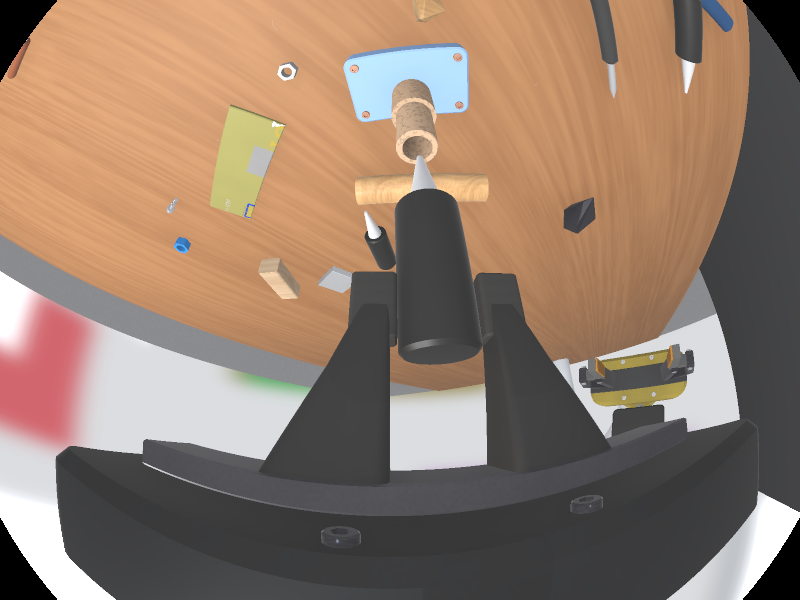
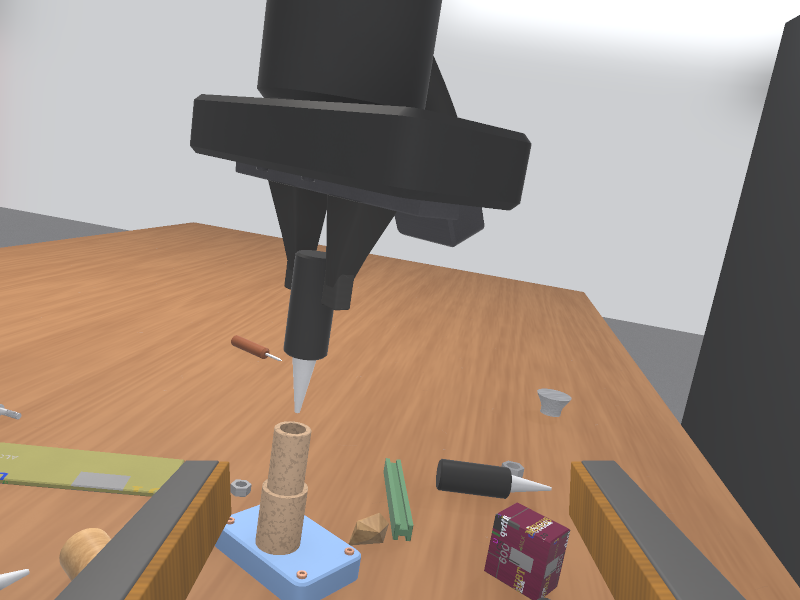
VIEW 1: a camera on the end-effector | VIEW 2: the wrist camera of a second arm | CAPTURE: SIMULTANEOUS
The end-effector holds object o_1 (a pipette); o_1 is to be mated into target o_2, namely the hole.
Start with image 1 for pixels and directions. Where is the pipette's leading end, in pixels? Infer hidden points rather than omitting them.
(419, 157)
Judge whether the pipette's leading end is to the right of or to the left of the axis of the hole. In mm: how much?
0 mm
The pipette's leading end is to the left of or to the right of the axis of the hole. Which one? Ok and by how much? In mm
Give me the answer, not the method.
0 mm
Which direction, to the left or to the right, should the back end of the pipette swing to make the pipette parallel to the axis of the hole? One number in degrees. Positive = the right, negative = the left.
-1
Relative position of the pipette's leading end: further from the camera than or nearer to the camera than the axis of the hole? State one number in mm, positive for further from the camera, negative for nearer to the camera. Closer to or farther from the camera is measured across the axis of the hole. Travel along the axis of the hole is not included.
-1
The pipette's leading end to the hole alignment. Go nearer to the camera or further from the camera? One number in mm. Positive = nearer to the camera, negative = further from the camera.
-1
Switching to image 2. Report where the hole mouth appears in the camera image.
(293, 428)
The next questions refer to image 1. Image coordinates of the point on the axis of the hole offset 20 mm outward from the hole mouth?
(420, 180)
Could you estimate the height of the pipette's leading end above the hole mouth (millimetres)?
8 mm
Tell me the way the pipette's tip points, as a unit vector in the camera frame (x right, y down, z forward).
[-0.03, -0.90, 0.44]
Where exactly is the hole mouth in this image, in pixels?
(417, 148)
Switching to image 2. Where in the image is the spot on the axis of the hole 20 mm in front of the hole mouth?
(298, 385)
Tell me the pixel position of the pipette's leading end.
(297, 412)
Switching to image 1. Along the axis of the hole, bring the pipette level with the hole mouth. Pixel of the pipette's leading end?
(418, 146)
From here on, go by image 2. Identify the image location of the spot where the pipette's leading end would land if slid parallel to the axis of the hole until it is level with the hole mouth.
(295, 428)
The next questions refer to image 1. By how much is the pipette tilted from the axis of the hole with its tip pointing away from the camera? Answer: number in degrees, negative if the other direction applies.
-1
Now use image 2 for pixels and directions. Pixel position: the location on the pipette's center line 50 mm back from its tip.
(312, 301)
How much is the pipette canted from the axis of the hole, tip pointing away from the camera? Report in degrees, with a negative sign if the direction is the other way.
1
